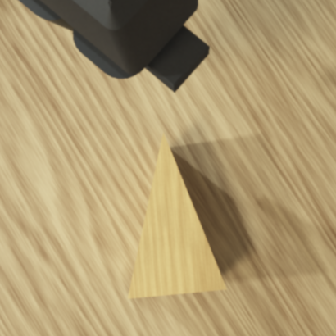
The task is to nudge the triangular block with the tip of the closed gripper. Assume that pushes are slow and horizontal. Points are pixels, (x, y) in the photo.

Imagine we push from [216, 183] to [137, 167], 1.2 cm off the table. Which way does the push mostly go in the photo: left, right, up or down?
left

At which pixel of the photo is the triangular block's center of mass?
[174, 236]

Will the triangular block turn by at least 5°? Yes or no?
Yes
